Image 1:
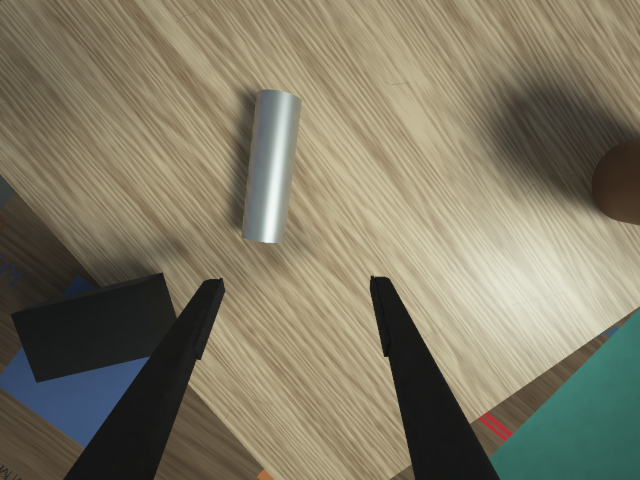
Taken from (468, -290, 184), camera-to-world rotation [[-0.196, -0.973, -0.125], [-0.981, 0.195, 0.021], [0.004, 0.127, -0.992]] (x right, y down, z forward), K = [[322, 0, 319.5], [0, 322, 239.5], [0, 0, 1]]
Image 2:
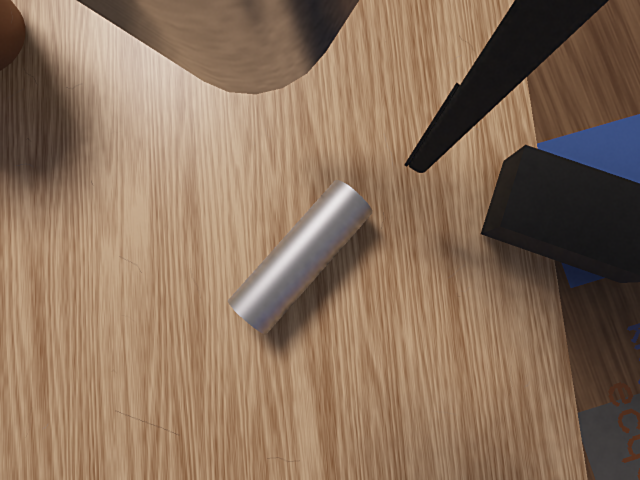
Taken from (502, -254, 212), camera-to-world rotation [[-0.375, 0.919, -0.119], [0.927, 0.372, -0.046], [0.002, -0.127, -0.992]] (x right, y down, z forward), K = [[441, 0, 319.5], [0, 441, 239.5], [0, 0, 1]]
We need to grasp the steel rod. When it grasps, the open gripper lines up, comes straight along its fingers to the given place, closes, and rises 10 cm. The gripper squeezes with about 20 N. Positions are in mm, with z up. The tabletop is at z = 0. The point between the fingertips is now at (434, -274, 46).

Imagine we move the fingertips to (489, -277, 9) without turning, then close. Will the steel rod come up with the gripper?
Yes.

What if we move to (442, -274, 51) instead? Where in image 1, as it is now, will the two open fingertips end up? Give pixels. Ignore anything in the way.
(216, 268) and (368, 266)

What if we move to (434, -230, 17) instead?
(159, 285) and (279, 283)

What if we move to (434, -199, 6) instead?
(116, 290) and (228, 289)

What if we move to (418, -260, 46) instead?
(202, 324) and (346, 322)
